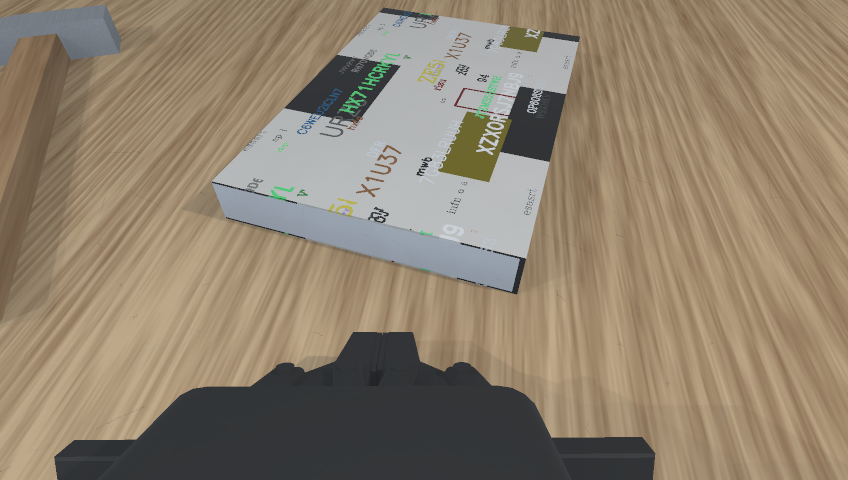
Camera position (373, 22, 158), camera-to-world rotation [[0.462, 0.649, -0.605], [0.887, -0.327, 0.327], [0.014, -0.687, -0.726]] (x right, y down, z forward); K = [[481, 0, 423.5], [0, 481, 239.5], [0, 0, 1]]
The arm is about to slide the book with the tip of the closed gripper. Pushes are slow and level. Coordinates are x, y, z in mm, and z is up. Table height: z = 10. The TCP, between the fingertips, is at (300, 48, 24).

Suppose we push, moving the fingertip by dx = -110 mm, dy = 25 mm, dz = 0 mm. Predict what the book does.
It slides, and turns clockwise by about 15° (seen from above).

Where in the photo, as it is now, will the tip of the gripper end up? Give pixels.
(335, 146)
